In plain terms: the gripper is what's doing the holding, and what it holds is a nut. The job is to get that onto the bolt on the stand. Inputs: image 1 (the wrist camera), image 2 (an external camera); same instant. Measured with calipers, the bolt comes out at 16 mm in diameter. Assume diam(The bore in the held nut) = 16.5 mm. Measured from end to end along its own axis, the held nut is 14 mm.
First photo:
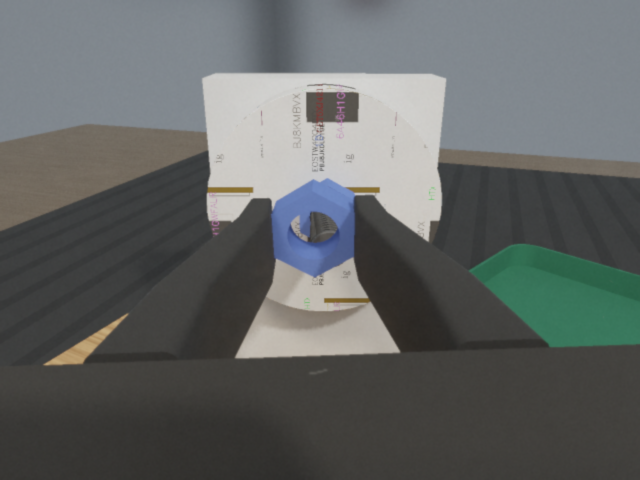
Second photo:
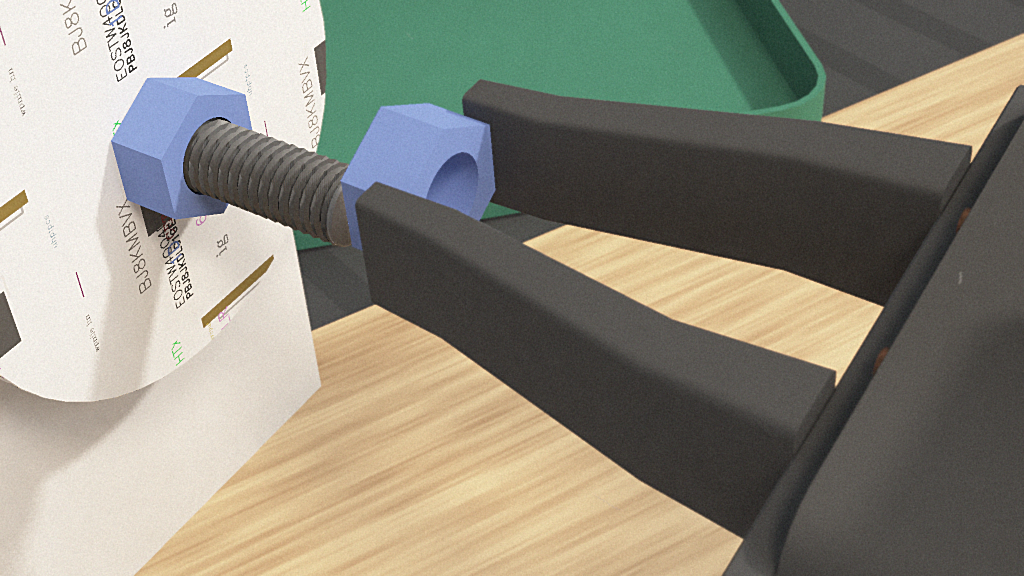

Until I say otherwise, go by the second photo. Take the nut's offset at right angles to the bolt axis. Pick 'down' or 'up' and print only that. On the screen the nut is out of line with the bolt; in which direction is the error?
up
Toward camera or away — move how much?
16.5 mm away from the camera.
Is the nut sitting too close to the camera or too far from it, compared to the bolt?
Too close
